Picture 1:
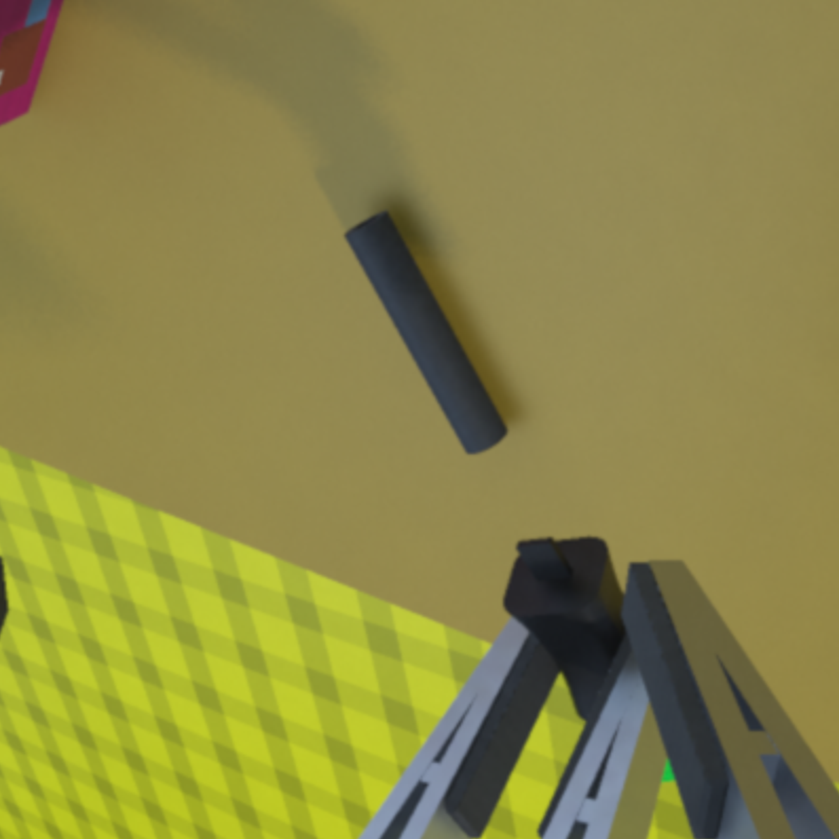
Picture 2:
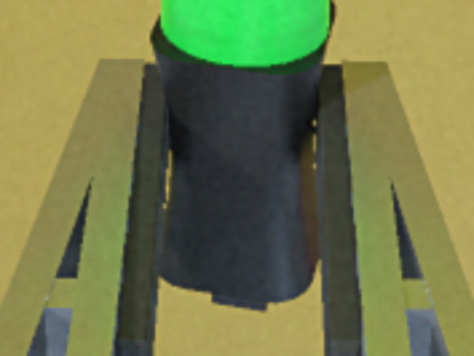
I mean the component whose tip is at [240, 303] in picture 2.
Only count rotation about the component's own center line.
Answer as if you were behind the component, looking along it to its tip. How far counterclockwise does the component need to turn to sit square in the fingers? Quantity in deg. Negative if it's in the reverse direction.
13
